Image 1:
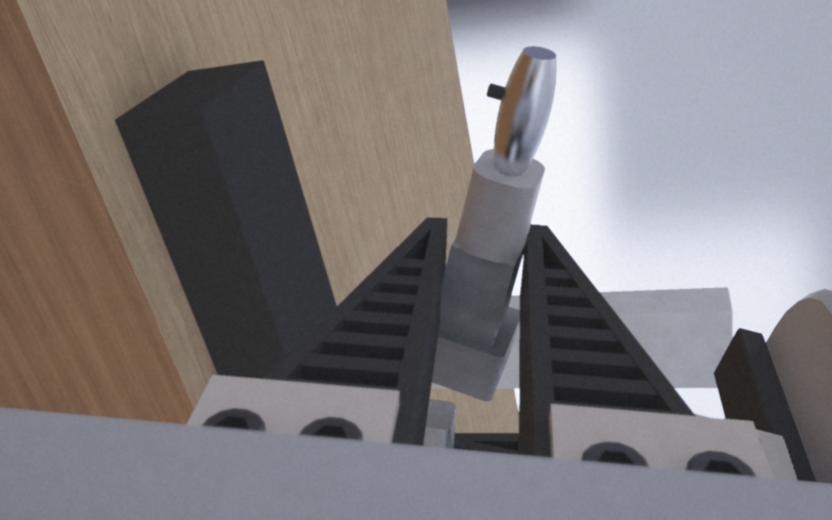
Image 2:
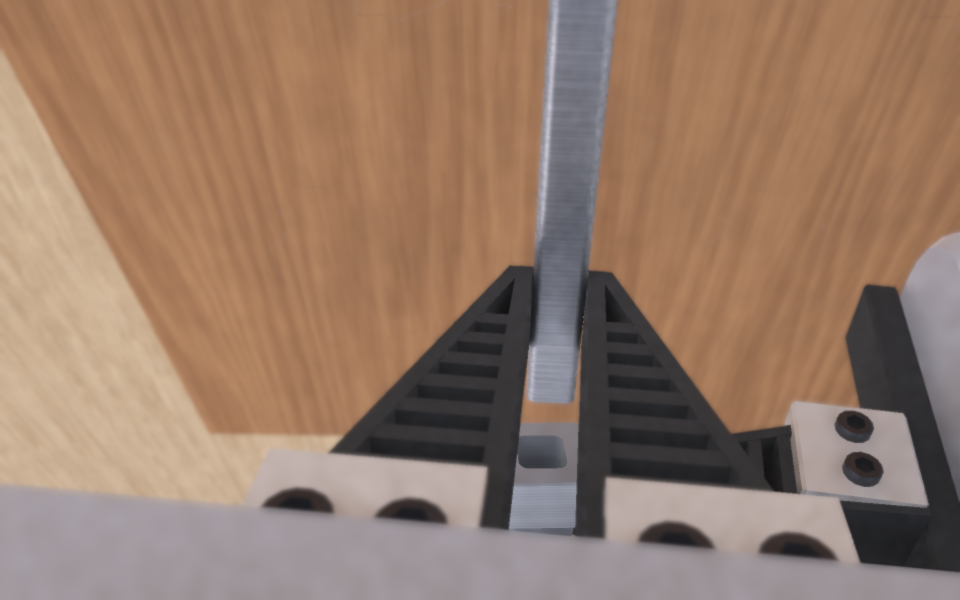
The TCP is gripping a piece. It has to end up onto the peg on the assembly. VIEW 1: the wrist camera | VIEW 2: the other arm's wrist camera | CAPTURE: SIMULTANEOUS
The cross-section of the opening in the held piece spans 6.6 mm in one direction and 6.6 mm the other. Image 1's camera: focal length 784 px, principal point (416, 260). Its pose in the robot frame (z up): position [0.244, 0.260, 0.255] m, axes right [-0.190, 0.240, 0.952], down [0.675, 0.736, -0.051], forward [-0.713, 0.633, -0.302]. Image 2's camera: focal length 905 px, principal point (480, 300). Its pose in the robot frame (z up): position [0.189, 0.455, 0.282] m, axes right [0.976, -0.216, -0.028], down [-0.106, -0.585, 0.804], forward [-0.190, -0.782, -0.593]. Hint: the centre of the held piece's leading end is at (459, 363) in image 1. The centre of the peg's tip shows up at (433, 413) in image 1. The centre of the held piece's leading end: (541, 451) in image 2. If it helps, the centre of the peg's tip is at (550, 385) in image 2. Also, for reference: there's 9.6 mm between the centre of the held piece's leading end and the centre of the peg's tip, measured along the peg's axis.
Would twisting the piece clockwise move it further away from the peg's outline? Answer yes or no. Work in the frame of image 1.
Yes
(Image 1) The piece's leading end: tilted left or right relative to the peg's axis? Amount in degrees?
left, 9°
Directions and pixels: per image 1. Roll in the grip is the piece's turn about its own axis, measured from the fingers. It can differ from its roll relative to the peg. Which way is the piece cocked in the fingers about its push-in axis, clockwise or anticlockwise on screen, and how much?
clockwise, 12°
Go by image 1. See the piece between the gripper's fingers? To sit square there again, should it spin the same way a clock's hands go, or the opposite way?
It should spin the opposite way to a clock's hands, by 12°.
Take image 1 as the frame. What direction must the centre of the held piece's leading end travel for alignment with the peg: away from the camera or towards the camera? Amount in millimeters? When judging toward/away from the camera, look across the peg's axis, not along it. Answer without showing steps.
0 mm
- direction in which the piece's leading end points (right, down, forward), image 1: [-0.17, 0.84, 0.51]
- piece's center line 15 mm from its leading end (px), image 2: (533, 529)
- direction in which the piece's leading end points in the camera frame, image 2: [0.04, -0.84, -0.54]
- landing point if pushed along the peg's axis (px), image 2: (544, 404)
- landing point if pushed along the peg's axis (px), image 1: (456, 413)
